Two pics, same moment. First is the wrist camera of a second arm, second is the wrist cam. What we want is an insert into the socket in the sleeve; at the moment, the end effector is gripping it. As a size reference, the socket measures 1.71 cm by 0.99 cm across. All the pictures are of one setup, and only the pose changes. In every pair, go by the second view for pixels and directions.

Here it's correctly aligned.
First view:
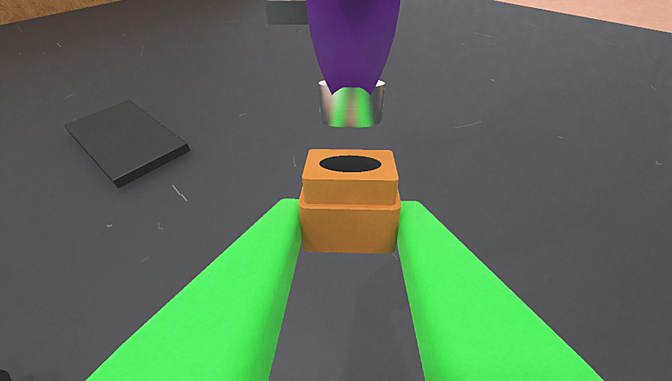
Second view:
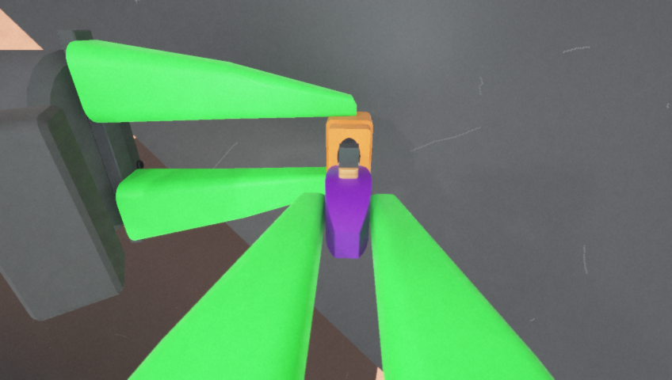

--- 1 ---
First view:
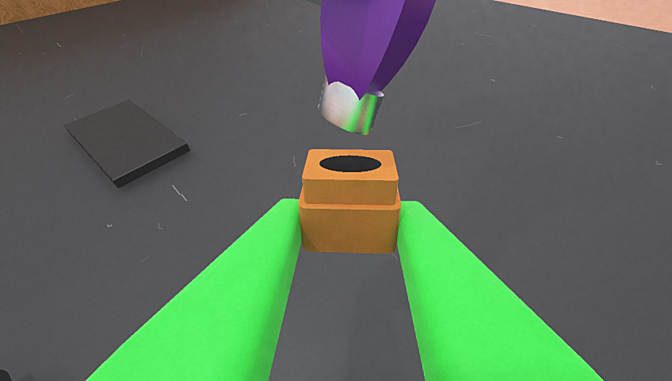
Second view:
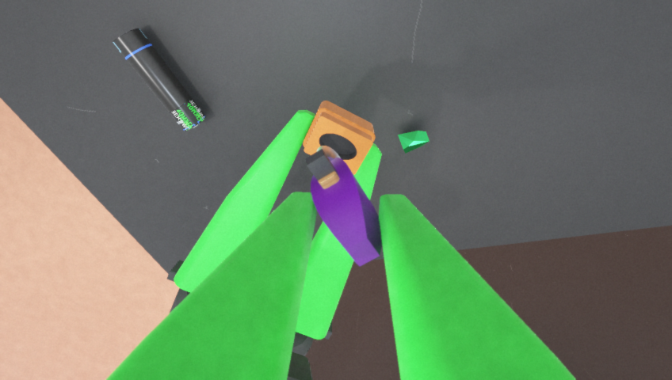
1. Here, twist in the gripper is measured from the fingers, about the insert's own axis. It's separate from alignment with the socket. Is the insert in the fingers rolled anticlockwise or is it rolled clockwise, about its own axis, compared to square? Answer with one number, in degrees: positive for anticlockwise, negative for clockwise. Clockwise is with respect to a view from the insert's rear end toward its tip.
29

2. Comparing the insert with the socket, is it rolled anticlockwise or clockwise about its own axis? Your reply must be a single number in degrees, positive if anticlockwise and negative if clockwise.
-34

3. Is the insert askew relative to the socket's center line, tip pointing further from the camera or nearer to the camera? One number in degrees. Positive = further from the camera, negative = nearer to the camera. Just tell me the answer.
-5

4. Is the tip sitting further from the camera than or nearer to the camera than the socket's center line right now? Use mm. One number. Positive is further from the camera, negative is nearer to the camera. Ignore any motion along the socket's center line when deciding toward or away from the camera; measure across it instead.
2
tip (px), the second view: (329, 160)
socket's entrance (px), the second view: (338, 146)
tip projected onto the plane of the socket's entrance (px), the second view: (331, 149)

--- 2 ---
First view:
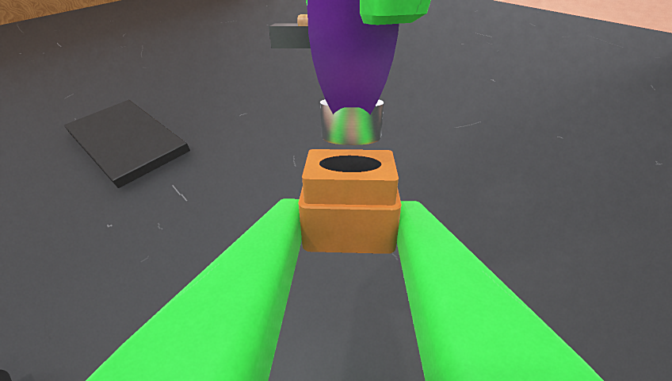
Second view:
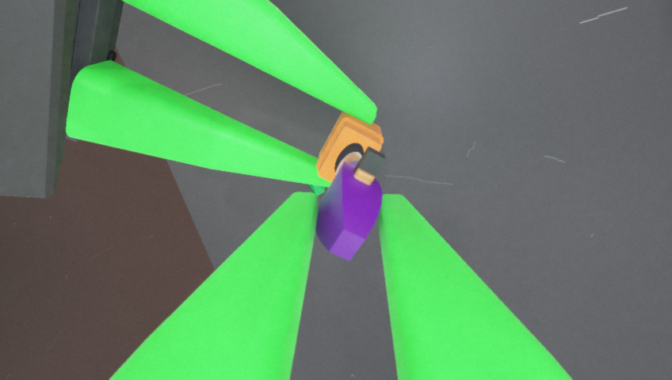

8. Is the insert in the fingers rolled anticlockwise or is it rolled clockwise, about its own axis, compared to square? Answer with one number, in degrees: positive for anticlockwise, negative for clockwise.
-28

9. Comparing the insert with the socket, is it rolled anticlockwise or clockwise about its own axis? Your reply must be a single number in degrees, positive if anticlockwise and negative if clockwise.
0

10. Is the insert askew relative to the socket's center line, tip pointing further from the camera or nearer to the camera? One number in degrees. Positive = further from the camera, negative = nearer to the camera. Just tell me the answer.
0

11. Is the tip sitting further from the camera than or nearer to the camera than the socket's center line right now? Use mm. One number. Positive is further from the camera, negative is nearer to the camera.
0
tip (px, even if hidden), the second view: (348, 168)
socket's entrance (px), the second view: (348, 160)
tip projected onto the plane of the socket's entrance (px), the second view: (348, 161)

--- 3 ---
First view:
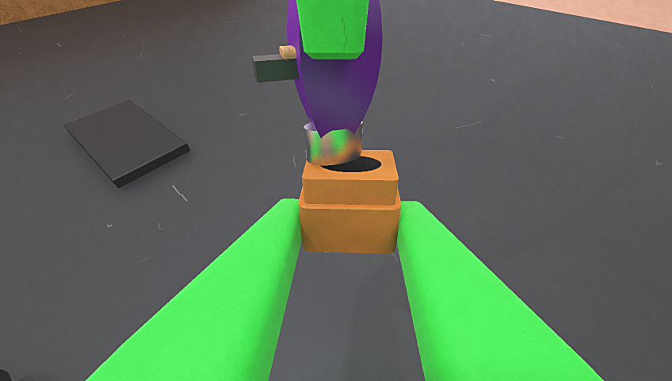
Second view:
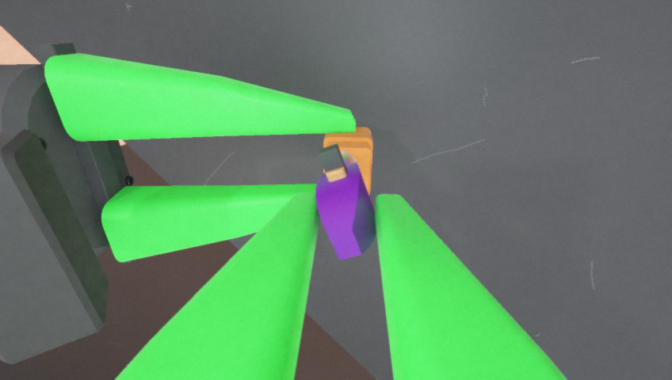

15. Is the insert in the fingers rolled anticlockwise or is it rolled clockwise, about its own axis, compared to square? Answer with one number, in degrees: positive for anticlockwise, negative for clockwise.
20

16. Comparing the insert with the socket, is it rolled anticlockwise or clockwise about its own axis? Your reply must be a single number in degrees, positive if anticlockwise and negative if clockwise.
20

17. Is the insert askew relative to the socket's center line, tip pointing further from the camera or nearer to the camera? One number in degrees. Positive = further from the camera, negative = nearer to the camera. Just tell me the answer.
0

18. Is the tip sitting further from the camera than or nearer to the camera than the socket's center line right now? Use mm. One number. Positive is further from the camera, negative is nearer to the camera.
-4
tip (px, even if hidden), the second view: (348, 168)
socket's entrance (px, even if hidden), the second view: (347, 176)
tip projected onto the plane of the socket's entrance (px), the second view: (348, 166)
